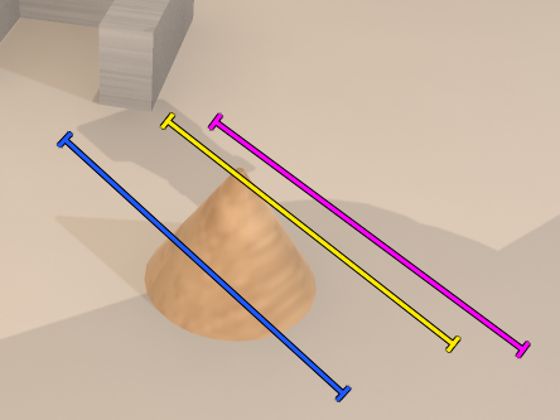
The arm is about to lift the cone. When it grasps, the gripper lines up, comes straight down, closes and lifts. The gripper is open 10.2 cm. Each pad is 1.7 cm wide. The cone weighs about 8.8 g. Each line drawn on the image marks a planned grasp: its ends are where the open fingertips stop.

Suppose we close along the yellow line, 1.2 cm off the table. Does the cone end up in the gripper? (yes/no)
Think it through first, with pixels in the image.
Open fingertips: (167, 120) and (453, 344)
Way in: clear.
The fingers overlap it by 0.7 cm from their tips.
They meet a corner or a slope.
That's too steep for friction to hold.
Answer: no
